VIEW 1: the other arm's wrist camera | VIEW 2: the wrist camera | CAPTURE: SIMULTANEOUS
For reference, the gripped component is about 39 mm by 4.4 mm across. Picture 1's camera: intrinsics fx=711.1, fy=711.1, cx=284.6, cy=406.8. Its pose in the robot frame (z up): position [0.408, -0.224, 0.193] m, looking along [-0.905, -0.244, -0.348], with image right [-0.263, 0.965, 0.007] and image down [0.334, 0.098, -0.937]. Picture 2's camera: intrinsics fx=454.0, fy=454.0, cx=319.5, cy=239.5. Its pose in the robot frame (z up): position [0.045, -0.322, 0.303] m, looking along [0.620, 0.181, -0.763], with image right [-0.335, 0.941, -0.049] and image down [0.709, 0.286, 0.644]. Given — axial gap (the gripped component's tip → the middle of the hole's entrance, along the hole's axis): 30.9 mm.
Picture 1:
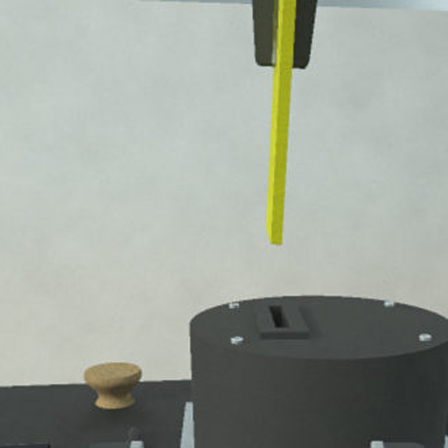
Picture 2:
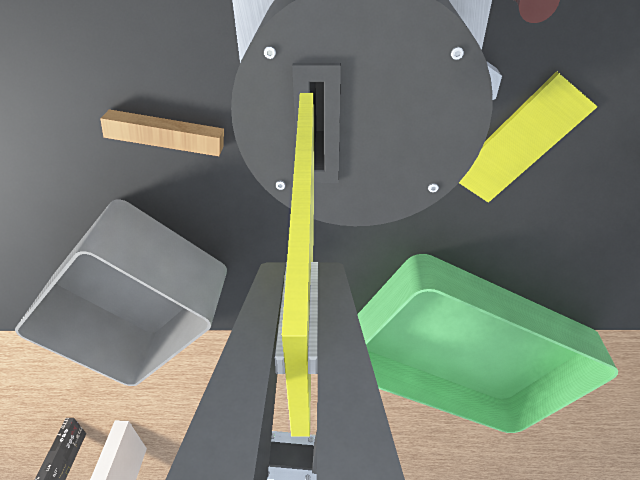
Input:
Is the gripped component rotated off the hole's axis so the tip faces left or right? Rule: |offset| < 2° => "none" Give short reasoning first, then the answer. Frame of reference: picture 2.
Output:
Tip at [307, 144]
50 mm back along its center line: [303, 238]
If it were straight, that would be at [294, 232]
The difference has a component of 9.7 px right
At about 3.63 px/mm, that's 9.7 / 3.63 = 2.7 mm
Its tail end leans asin(2.7 / 50) = 3° that way, so its tip points left
Answer: left

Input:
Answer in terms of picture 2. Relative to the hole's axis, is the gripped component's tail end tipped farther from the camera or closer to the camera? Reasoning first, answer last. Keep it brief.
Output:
If it were straight, the gripped component would be seen about 29° from end-on
It's seen about 31° from end-on
Its tail end leans 31 - 29 = 2° farther from the camera, so its tip points closer to the camera
Answer: farther

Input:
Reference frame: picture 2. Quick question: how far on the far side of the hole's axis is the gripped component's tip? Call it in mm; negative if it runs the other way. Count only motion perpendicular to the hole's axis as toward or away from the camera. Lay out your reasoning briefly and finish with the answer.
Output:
Picture 2: tip at [307, 144], hole at [317, 129]
Picture 1: tip at [273, 236], hole at [279, 315]
Let g be the gap along the axis, d the offset away from picture 2's camera, and s the offset to the right in picture 2
s ≈ -3.0 mm
In picture 2 it looks 5.7 mm out along the axis: 0.45 g + 0.89 d + 0.02 s = 5.7
In picture 1 it looks 32.2 mm out along the axis: 0.97 g - 0.23 d - 0.01 s = 32.2
Solving: g = 31.0 mm, d = -9.2 mm
Answer: -9.2

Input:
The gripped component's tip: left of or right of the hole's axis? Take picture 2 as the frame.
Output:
left
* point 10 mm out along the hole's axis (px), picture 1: [279, 291]
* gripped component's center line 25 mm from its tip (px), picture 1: [276, 172]
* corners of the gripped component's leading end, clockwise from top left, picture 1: [265, 228], [275, 229], [282, 245], [270, 244]
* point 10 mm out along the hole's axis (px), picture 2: [316, 140]
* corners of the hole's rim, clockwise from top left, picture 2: [309, 82], [323, 82], [324, 170], [311, 170]
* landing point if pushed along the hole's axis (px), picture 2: [312, 108]
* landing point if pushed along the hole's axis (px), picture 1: [273, 310]
